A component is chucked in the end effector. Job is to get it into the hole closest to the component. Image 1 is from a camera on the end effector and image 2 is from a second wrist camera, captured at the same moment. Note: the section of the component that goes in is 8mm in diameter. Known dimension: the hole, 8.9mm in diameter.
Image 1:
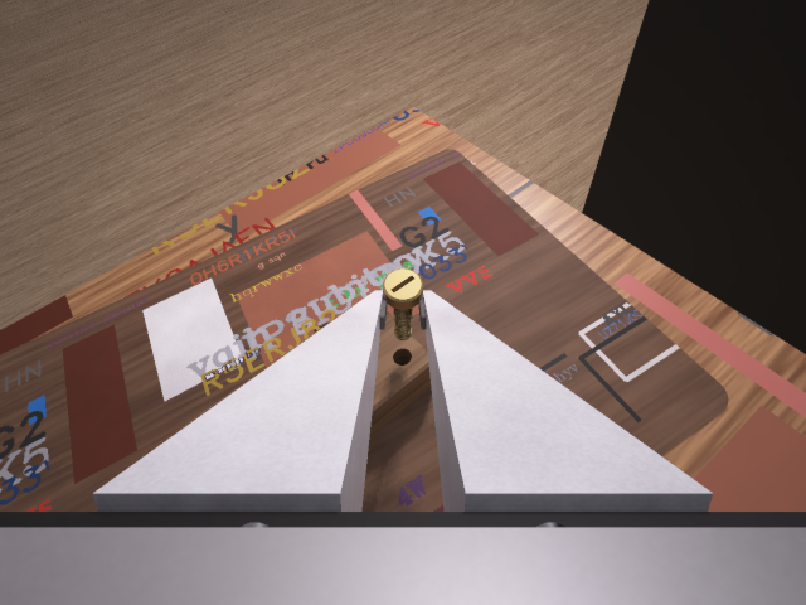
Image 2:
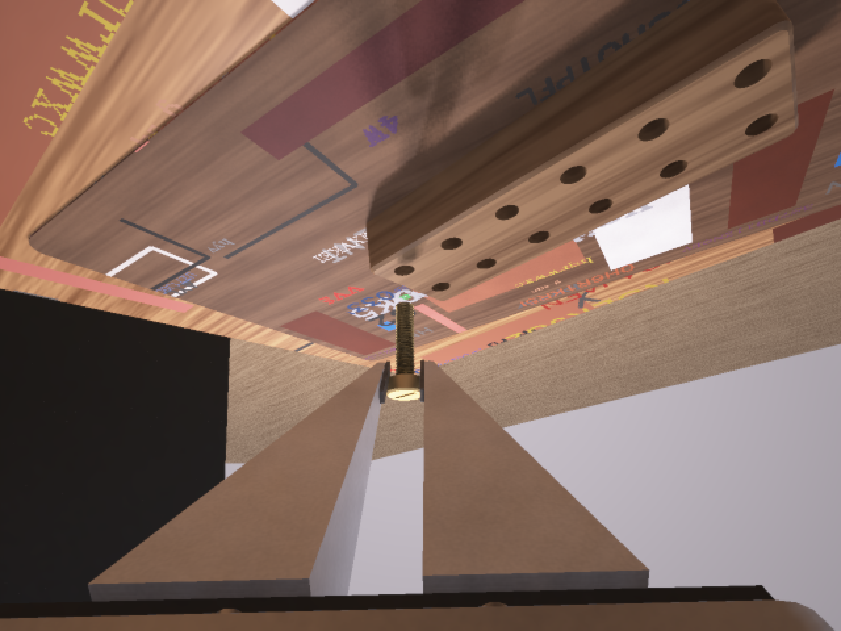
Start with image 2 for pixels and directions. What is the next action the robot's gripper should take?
Swing the component's rear end 6° right and 3° farther from the camera, pivoting on its tip. Move the component 1.9 mm right and 4.3 mm closer to the camera. Then push it straight in.
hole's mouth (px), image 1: [402, 356]
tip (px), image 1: [403, 333]
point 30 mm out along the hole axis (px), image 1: [394, 323]
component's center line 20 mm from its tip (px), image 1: [403, 310]
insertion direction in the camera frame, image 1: [0.11, 0.56, 0.82]
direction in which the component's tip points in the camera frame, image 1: [0.00, 0.53, 0.85]
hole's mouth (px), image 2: [404, 270]
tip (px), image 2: [404, 305]
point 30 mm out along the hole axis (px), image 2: [413, 334]
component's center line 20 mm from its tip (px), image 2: [405, 349]
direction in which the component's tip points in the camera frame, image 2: [-0.02, -0.90, 0.44]
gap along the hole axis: 14.6 mm
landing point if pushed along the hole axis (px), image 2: [400, 276]
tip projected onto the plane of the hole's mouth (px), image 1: [406, 348]
